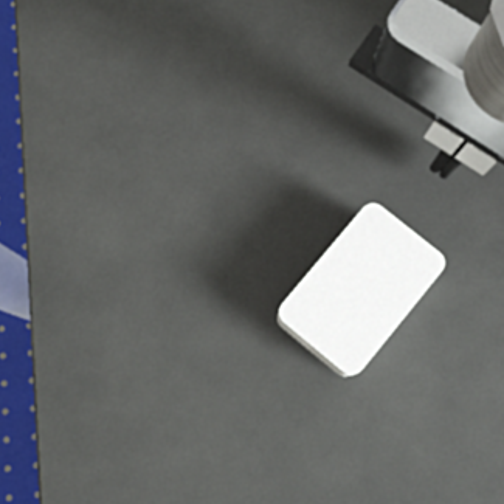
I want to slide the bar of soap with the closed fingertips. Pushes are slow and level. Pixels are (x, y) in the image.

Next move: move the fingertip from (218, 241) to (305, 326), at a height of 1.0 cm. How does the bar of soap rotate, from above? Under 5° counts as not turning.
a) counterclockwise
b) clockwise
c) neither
a
